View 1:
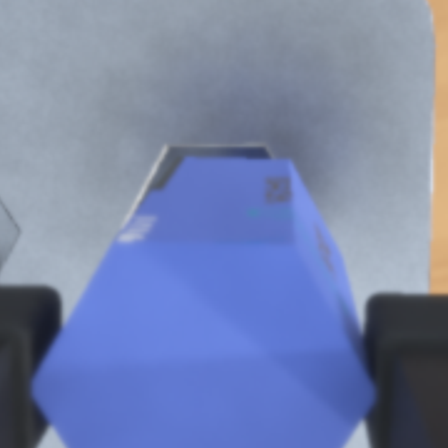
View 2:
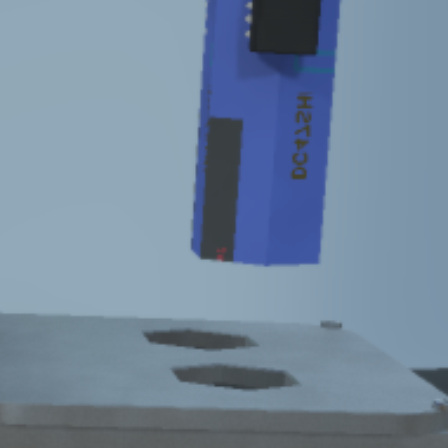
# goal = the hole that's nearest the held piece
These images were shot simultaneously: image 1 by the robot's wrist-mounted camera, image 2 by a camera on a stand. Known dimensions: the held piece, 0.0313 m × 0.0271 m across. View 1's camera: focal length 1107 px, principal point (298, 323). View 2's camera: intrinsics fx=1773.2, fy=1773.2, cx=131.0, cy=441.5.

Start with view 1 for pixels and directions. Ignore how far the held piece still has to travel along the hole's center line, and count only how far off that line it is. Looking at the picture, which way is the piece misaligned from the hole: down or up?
Up
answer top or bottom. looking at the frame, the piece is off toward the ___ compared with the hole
top
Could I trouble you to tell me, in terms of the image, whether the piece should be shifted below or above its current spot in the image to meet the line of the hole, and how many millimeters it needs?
Below, 2 mm
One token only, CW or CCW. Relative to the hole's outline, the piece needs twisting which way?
CCW
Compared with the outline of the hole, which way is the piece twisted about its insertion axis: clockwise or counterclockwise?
It's twisted clockwise.
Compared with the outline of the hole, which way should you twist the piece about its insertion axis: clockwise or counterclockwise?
Twist it counterclockwise.
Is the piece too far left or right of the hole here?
right
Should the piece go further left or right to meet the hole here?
left
